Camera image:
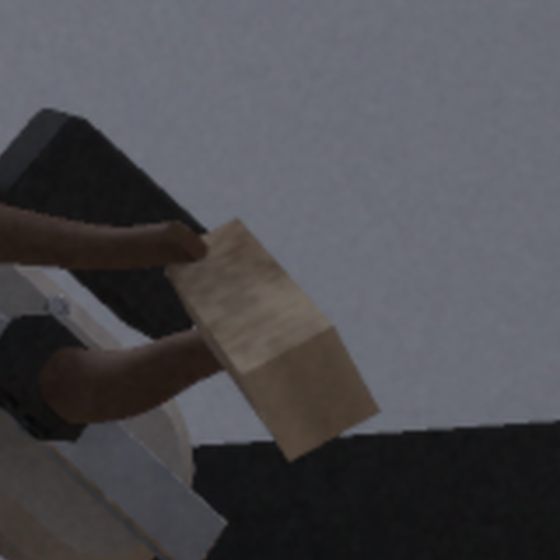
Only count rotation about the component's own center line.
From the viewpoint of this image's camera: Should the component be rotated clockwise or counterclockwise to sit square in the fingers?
counterclockwise
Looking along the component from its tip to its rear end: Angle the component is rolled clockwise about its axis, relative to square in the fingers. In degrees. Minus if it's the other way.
17
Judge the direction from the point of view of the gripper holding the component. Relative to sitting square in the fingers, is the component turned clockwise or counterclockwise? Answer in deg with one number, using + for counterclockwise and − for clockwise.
17
